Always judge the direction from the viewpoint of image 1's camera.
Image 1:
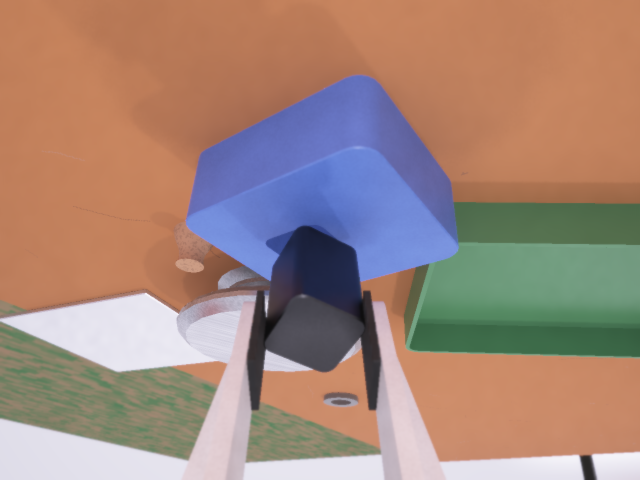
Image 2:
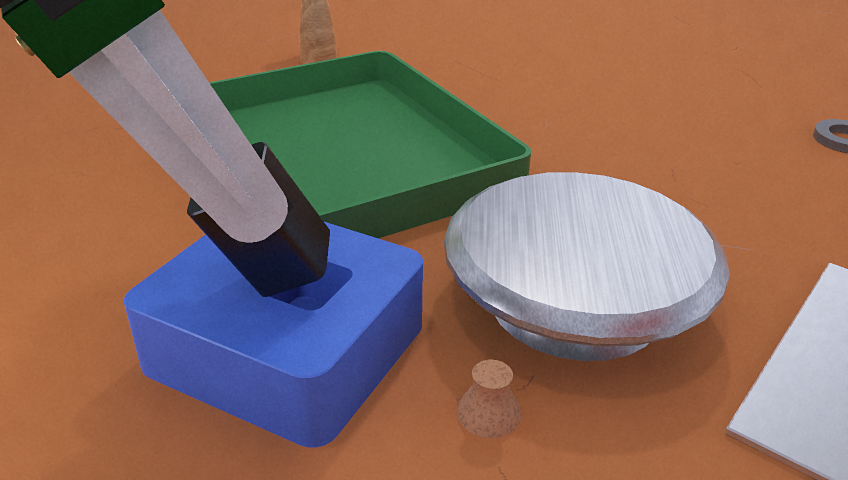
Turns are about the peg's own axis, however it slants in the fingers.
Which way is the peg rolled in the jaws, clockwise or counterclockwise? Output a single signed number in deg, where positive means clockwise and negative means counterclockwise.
29
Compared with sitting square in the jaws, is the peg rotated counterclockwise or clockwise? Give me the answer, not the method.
clockwise
